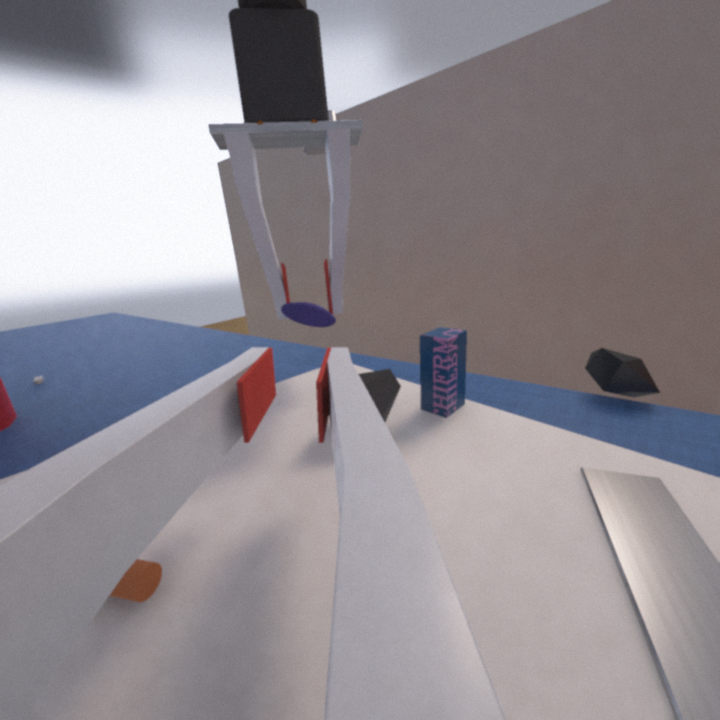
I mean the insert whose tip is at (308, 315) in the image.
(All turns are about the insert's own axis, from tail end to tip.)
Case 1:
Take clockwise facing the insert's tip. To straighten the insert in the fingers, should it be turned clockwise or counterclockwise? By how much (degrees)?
counterclockwise, 20°

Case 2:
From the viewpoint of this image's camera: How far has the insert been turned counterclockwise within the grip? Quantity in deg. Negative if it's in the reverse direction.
-20
